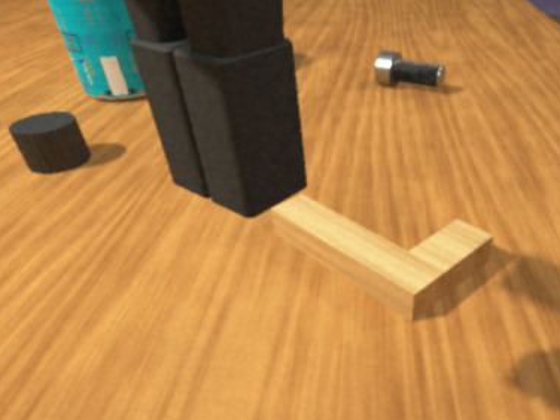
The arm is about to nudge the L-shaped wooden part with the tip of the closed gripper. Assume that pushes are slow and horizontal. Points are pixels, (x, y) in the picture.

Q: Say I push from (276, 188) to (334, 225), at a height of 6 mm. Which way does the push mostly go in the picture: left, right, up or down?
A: right

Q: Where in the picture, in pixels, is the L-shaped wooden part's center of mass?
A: (377, 252)

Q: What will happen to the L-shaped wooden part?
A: It slides along with almost no turn.
